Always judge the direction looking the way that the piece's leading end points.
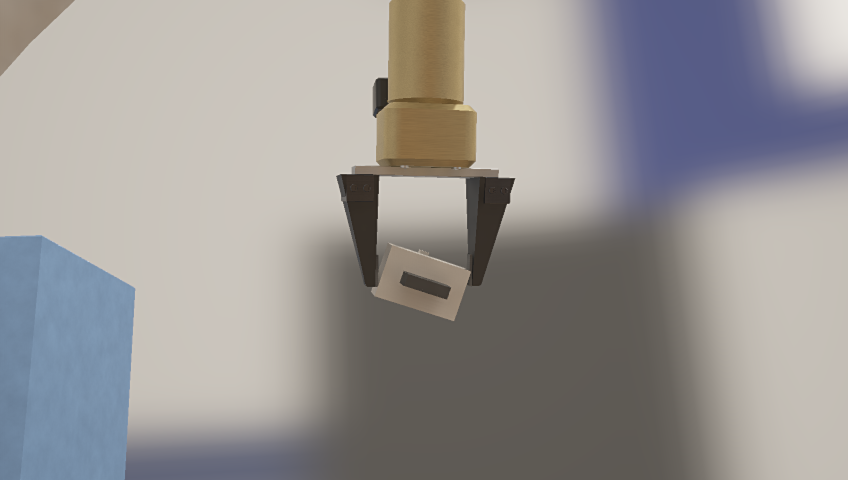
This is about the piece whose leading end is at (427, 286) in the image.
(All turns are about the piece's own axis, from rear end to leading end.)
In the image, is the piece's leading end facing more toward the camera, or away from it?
toward
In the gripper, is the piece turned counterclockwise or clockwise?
counterclockwise
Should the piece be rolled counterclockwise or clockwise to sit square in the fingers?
clockwise
